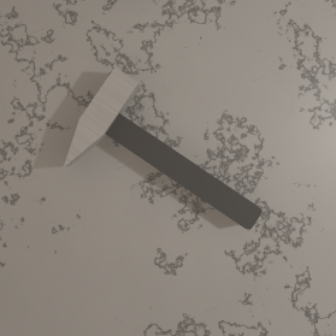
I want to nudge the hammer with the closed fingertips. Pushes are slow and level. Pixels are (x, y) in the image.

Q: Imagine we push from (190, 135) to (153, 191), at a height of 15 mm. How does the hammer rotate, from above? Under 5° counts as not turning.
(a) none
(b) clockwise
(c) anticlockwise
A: b
